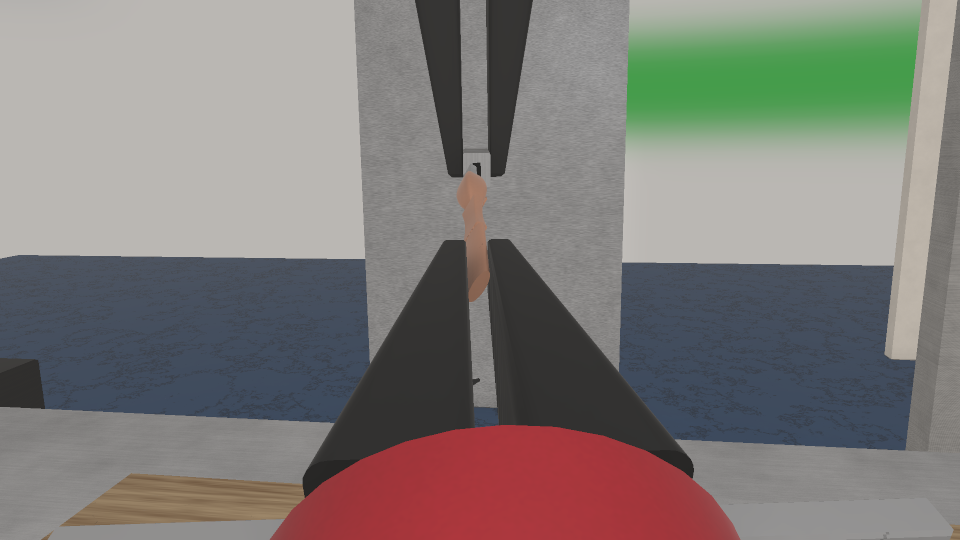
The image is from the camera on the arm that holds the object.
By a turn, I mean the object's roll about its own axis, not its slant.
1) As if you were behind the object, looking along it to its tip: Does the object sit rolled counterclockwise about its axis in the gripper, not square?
no

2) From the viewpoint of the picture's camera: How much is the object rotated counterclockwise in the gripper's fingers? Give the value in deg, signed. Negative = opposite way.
-29

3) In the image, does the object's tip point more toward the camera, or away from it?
away
